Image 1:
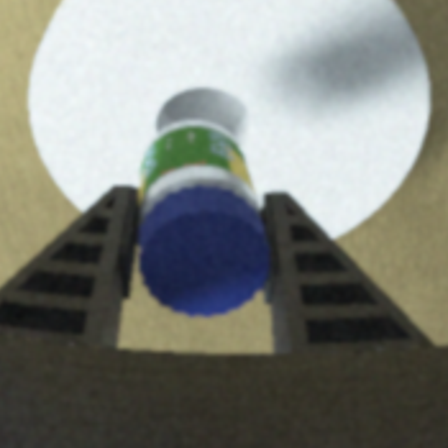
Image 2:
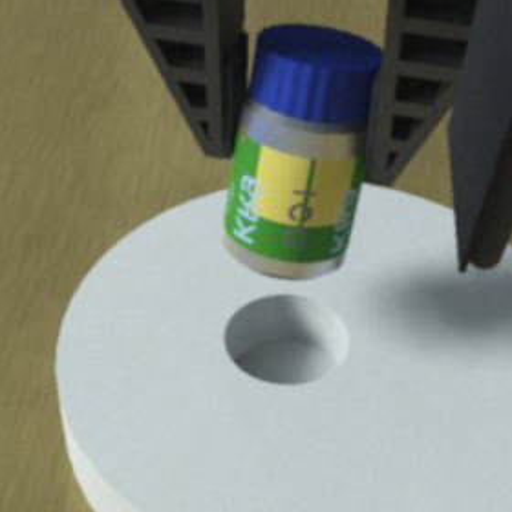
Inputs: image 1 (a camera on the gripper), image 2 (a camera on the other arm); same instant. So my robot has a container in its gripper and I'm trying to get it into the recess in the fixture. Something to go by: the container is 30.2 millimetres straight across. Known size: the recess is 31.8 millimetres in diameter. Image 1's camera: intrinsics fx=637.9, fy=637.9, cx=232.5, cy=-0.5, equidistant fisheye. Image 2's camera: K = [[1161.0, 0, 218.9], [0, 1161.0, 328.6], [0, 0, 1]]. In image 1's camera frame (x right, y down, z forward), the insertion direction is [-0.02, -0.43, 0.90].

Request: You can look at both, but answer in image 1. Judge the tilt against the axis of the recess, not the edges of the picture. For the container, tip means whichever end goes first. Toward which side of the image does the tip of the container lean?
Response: Left
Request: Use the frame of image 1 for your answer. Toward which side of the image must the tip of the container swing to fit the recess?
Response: Right
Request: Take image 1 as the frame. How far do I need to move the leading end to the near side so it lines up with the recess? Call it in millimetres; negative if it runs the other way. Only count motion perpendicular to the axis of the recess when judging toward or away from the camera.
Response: -4.4
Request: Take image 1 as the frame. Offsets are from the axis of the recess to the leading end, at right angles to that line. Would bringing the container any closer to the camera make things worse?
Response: Yes
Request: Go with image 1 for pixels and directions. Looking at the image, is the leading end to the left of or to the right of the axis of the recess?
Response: left
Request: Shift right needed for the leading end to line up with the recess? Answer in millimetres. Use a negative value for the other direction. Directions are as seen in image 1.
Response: +2.9
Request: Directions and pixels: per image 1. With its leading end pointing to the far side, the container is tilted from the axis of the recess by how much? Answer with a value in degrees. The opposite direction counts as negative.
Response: +15
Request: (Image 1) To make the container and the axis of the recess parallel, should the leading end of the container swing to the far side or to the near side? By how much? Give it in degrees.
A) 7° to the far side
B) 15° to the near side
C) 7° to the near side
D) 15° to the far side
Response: B
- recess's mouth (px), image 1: (204, 128)
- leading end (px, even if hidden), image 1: (192, 166)
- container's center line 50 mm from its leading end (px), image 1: (204, 262)
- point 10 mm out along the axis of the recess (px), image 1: (203, 147)
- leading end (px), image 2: (282, 252)
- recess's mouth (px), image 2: (286, 338)
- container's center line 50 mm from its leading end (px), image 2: (320, 53)
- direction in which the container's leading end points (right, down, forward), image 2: [-0.14, 0.83, 0.54]
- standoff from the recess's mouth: 24.6 mm
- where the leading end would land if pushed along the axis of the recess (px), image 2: (279, 323)
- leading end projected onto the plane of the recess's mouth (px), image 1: (195, 116)
